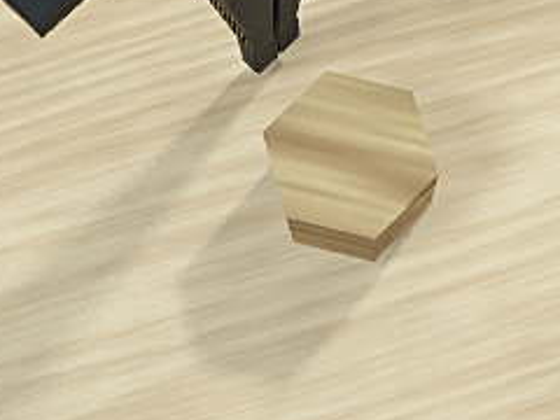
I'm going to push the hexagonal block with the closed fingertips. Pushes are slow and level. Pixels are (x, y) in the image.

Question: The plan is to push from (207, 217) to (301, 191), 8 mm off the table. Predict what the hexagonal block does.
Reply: It slides along with almost no turn.
